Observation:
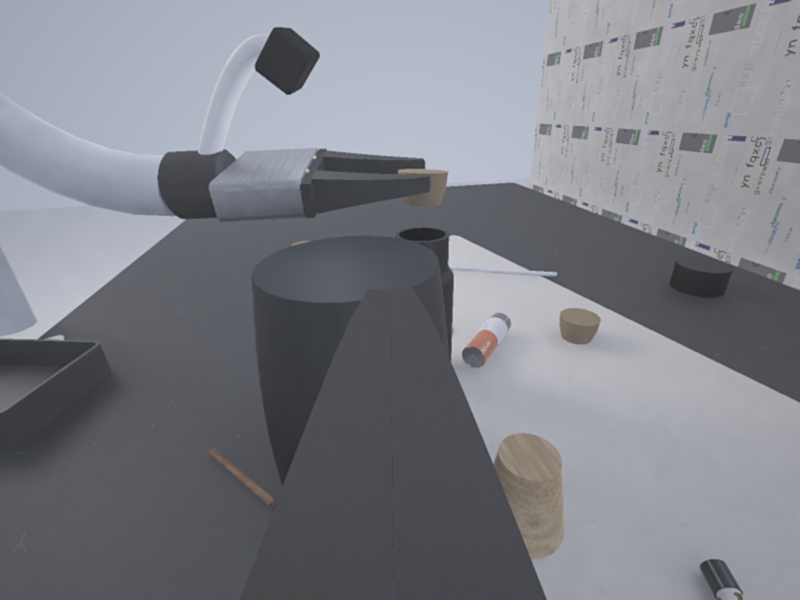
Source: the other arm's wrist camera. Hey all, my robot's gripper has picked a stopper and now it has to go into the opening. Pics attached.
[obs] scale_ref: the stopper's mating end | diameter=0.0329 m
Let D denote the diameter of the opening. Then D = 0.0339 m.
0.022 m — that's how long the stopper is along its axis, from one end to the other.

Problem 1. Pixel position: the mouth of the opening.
[422, 234]
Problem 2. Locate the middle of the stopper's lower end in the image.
[421, 203]
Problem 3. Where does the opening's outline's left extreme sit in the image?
[398, 234]
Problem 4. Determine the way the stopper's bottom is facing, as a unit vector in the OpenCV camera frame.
[-0.02, 0.92, 0.39]
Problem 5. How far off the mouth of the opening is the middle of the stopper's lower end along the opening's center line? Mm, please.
20.5 mm
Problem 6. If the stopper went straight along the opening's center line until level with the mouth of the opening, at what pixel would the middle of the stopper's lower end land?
[422, 231]
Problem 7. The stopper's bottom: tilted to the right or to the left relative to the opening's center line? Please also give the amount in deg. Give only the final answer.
Left, 3°
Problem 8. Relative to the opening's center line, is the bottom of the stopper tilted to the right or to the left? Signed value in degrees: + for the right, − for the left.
-3
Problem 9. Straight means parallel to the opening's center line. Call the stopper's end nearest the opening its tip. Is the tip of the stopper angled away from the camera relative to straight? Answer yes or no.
no
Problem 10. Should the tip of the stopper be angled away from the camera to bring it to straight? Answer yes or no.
yes
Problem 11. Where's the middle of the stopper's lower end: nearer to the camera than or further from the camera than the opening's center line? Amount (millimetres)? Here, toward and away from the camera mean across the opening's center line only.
Hard to tell from this view: somewhere between 2.0 mm nearer and 9.0 mm further. I'd look again from closer, or from another side.
